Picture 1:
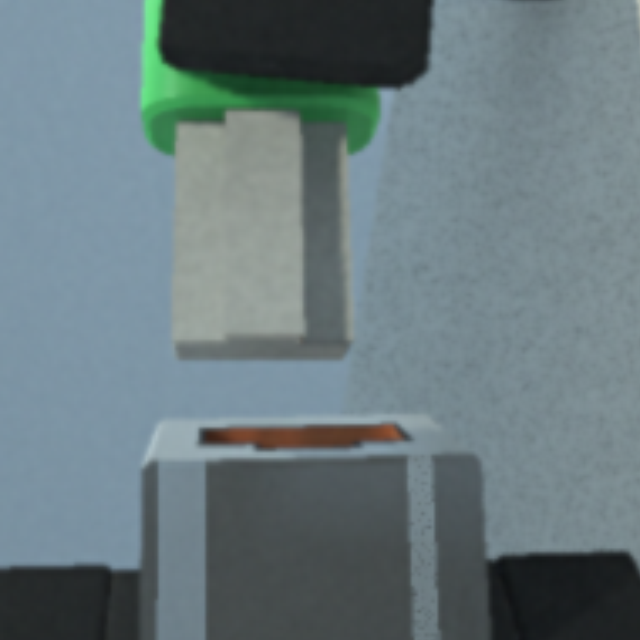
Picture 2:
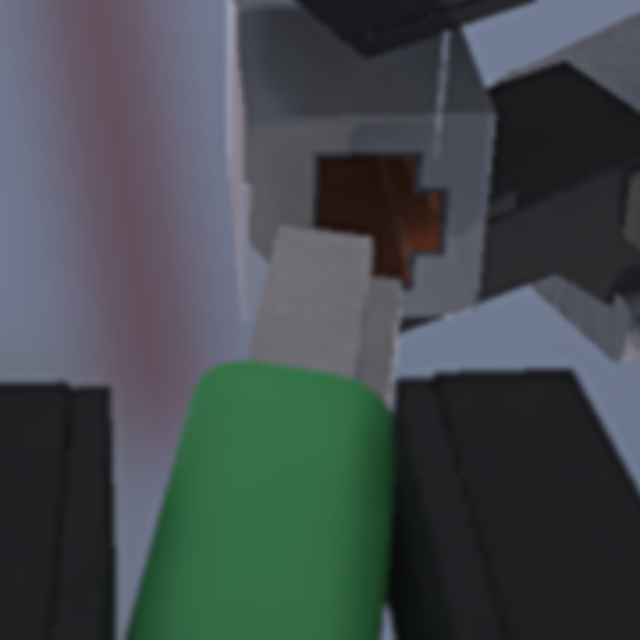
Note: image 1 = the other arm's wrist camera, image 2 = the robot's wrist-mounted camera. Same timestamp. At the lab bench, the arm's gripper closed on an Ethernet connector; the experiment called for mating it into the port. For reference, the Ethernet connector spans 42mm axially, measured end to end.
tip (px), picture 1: (261, 353)
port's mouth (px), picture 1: (302, 434)
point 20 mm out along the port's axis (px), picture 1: (296, 112)
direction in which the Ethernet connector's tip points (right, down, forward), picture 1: [0.01, 0.90, -0.43]
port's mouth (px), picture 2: (365, 223)
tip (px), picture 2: (323, 295)
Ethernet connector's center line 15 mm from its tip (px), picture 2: (293, 463)
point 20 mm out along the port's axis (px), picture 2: (413, 445)
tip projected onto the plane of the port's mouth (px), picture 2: (316, 250)
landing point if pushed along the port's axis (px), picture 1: (262, 427)
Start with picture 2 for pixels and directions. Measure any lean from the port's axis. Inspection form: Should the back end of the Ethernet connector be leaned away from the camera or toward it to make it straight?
The back end should be leaned 3° away from the camera.
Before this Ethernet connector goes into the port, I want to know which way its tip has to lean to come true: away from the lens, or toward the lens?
Toward the lens
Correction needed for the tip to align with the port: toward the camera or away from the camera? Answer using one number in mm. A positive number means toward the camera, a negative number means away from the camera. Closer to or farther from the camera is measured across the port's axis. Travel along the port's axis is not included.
2
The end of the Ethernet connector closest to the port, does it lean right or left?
It leans right.
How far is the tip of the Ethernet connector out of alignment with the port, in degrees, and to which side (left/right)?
13 degrees, right
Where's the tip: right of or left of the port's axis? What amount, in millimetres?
4 mm left
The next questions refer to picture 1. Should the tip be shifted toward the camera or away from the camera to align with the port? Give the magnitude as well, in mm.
4 mm toward
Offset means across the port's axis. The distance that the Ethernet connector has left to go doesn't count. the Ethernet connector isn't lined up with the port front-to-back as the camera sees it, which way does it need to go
forward, toward the camera
